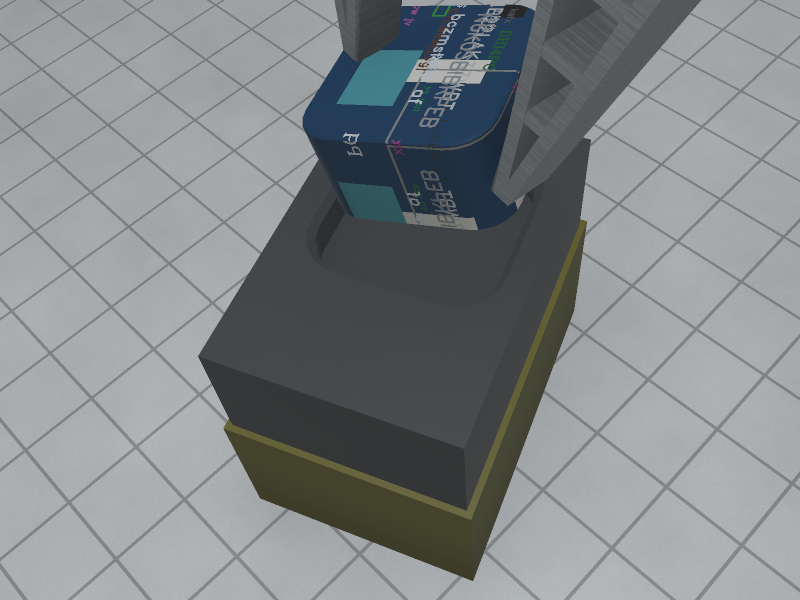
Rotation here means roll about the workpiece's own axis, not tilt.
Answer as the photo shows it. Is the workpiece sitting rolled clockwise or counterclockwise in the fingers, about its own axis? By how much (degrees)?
30° counterclockwise
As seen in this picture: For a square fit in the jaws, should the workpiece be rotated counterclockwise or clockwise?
clockwise
